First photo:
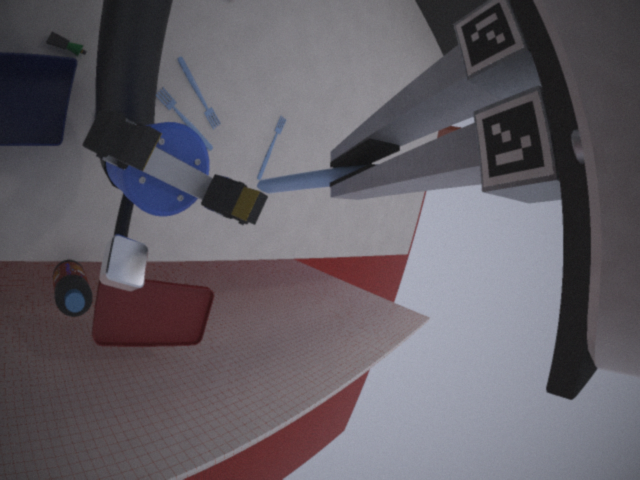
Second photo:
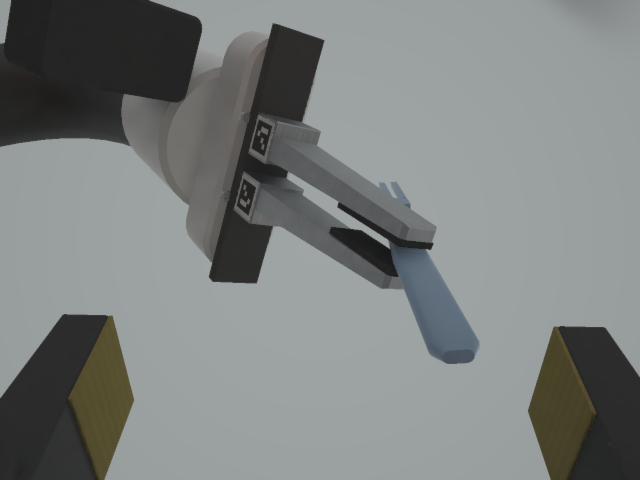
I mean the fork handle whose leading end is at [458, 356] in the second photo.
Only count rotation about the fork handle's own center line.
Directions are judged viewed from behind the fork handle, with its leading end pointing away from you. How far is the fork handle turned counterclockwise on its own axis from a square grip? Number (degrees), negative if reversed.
-19
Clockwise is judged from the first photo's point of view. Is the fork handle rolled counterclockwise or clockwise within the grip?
clockwise
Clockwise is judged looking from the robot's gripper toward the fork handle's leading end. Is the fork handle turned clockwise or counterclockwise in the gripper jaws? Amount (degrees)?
clockwise, 19 deg
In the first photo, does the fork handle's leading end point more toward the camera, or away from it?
away
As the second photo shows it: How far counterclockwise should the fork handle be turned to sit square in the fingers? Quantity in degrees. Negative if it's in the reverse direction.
-19
